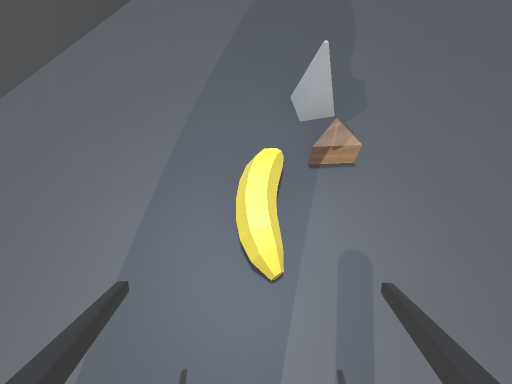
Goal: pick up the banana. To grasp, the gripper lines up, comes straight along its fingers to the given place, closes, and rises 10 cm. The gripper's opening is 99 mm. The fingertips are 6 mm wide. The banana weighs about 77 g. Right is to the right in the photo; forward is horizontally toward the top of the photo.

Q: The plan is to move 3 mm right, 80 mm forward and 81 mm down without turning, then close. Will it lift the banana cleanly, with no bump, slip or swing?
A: No

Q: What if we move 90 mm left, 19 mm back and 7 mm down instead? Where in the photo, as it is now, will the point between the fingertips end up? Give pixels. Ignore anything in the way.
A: (14, 341)

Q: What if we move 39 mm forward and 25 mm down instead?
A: (255, 223)

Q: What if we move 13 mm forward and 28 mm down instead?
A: (254, 273)

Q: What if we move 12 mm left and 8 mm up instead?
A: (222, 281)

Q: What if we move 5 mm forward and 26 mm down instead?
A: (254, 288)

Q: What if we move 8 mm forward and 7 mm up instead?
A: (255, 260)

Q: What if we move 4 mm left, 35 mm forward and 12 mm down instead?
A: (247, 219)

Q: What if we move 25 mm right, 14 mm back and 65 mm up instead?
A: (405, 287)
